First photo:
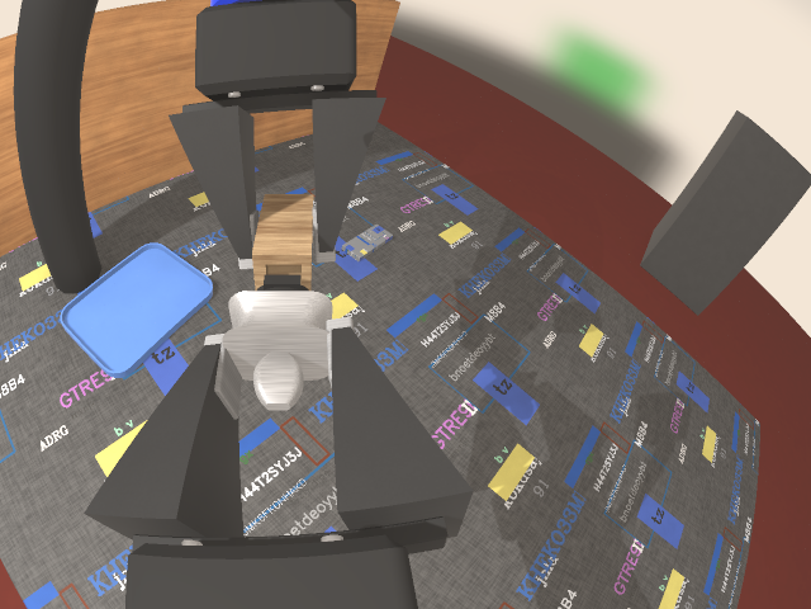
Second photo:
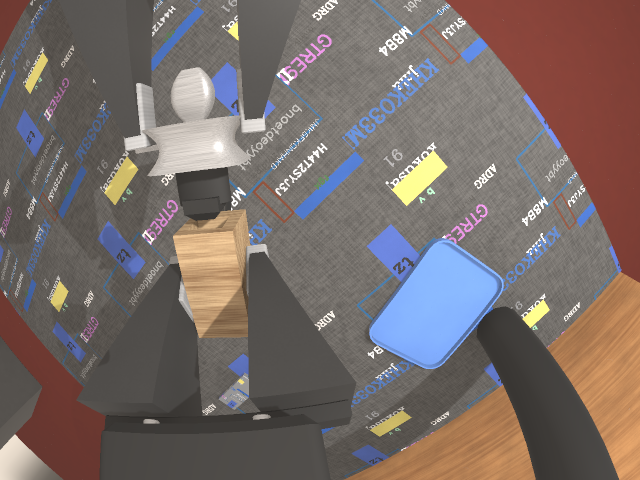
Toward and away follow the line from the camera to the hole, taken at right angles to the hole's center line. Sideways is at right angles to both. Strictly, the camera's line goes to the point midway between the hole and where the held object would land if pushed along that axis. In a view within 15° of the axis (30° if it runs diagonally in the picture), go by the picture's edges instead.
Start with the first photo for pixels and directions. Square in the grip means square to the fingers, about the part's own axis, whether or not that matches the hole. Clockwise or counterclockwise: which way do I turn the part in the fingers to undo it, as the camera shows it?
counterclockwise
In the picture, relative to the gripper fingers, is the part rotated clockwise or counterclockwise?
It's rotated clockwise.
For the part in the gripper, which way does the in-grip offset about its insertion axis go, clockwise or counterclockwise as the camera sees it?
clockwise
